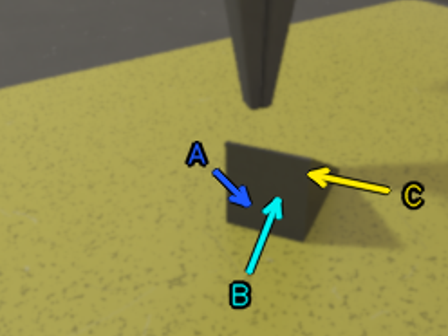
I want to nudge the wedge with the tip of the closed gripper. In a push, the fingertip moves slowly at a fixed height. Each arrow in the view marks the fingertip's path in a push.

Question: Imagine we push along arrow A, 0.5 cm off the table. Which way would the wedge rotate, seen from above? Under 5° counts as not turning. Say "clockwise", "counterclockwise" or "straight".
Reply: counterclockwise
